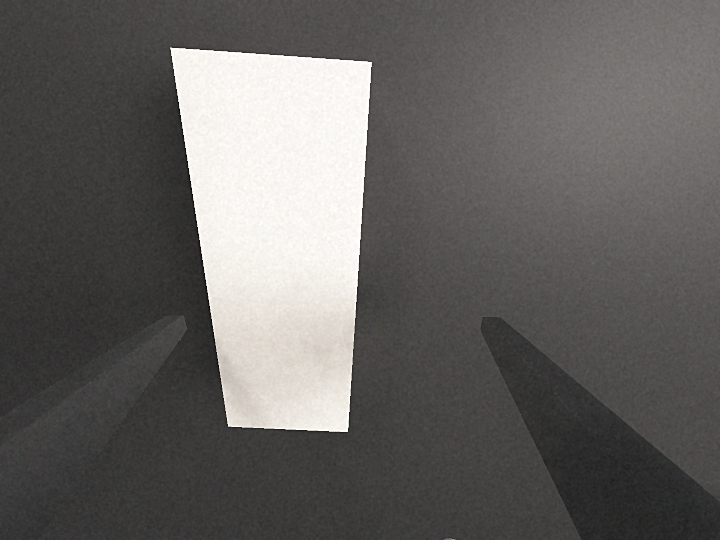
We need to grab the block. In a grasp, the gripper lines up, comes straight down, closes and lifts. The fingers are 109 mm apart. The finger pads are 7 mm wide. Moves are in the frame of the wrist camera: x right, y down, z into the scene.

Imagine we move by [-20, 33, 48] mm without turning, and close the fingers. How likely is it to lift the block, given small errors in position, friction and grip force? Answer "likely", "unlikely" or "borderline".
likely

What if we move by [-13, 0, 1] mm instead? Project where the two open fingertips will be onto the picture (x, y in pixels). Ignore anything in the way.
[150, 322] and [444, 323]
